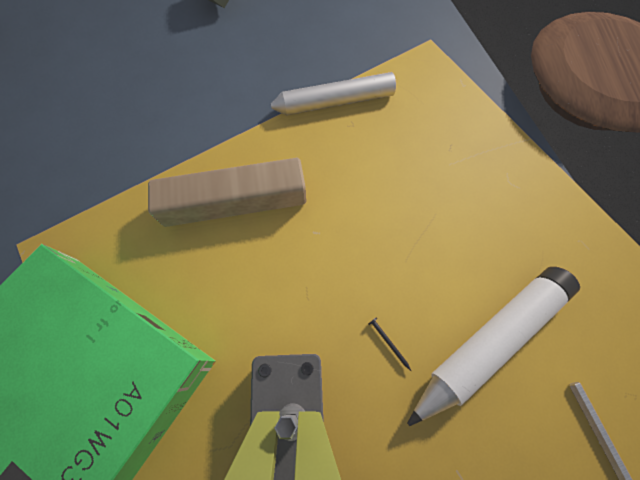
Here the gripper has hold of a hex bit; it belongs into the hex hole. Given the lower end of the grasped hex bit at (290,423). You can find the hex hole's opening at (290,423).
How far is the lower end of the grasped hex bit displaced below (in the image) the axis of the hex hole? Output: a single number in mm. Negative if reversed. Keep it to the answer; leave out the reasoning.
0
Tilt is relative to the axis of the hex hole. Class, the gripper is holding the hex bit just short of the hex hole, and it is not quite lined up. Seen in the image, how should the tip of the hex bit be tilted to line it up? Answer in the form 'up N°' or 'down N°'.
up 6°
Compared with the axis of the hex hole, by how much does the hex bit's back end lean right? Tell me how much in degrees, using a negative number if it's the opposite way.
+1
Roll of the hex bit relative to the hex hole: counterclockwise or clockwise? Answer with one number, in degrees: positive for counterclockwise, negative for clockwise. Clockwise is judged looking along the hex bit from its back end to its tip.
-2
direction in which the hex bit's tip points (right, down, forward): [-0.02, 0.44, 0.90]
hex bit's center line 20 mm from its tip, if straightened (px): (286,434)
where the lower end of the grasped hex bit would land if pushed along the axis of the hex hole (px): (290,423)
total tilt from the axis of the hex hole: 6°
